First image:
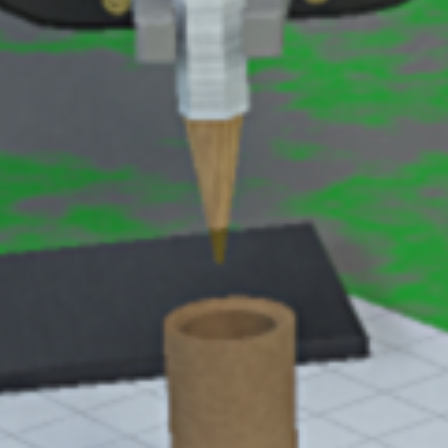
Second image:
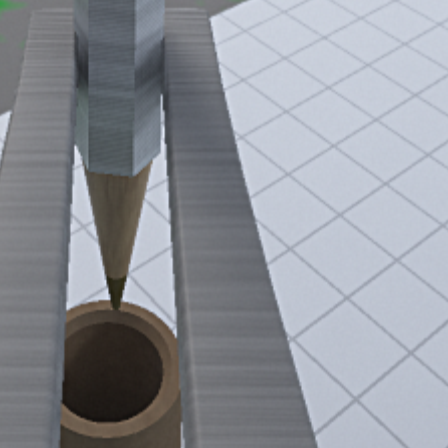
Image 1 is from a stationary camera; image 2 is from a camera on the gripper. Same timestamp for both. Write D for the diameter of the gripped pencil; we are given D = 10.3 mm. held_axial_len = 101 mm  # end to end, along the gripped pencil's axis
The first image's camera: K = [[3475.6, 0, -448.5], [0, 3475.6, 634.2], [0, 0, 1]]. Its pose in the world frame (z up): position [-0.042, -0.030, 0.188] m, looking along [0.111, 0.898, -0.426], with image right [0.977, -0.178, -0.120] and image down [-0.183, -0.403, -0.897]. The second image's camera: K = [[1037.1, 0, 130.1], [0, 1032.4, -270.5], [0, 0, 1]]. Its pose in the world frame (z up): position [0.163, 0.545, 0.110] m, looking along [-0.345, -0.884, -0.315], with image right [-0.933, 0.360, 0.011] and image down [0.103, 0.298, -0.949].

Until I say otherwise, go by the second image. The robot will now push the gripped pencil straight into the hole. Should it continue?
Yes. It's lined up and straight, so guide it straight in.
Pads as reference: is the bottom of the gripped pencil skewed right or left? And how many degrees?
0.7° left
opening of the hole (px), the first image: [228, 320]
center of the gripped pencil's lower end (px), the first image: [219, 262]
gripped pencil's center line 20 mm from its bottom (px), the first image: [214, 137]
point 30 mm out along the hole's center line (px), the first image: [221, 133]
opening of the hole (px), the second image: [107, 363]
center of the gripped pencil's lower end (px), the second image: [115, 306]
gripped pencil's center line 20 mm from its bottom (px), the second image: [117, 176]
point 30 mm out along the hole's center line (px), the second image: [108, 174]
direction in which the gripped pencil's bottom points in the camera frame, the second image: [-0.01, 0.95, 0.31]
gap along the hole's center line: 9.5 mm
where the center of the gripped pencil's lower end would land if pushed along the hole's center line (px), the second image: [115, 363]
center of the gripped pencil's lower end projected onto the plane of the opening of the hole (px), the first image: [221, 320]
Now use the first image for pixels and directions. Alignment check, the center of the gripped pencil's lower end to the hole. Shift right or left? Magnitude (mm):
1.0 mm right
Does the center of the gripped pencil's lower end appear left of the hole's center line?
yes
